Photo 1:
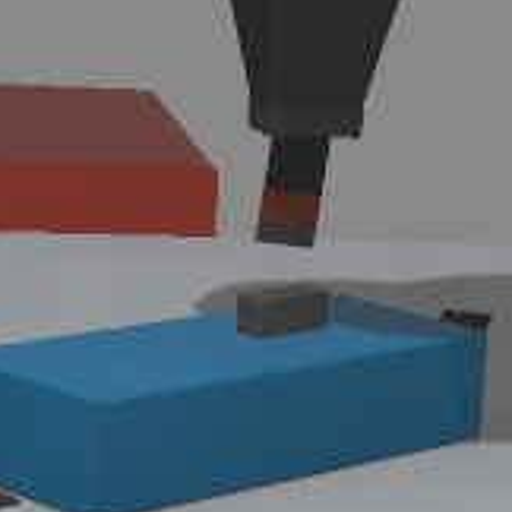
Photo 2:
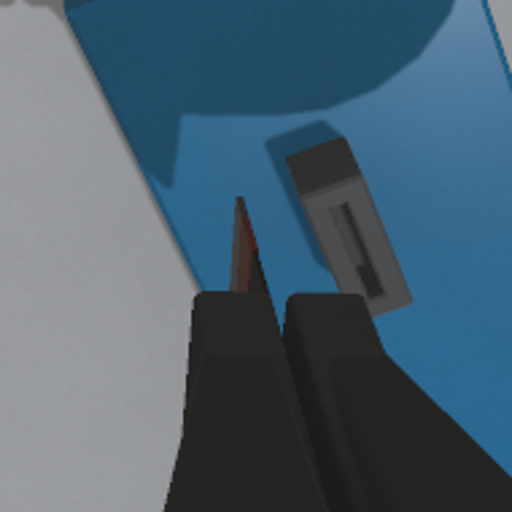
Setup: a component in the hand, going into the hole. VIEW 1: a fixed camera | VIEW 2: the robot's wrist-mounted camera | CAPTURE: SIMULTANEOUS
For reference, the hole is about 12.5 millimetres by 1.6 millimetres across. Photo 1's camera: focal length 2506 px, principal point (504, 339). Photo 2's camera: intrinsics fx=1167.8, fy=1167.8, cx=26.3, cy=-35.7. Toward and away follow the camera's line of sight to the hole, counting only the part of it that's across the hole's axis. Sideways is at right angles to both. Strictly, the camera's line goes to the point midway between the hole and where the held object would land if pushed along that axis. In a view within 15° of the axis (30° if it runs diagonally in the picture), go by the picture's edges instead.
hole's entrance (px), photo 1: (284, 289)
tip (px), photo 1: (283, 244)
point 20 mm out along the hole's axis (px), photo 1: (290, 182)
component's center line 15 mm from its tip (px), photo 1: (296, 166)
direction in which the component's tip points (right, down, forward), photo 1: [-0.18, 0.98, 0.13]
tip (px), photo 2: (235, 251)
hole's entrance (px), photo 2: (358, 253)
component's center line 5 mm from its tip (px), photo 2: (242, 279)
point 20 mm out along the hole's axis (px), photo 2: (417, 397)
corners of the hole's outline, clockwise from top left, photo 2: (331, 209), (347, 204), (385, 295), (369, 301)
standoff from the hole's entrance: 6 mm
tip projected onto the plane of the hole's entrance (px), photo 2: (226, 216)
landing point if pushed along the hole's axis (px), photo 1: (282, 274)
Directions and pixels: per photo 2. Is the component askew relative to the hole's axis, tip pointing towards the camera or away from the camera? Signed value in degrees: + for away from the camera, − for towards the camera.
8
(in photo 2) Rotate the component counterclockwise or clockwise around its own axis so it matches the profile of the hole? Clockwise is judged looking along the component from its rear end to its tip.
counterclockwise
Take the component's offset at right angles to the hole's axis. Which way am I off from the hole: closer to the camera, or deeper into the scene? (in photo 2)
Closer to the camera.
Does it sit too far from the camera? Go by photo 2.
No.
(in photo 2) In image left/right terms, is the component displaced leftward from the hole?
Yes
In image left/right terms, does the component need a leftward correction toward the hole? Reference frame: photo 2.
No
